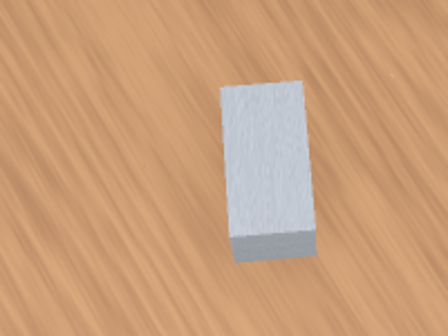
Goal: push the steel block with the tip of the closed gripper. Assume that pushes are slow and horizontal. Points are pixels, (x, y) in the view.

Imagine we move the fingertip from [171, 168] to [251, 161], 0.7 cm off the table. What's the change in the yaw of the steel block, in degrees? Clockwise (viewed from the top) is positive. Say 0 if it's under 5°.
28

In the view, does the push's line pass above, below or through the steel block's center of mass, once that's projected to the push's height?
Above it

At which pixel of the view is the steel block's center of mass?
[268, 171]

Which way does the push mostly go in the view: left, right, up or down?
right
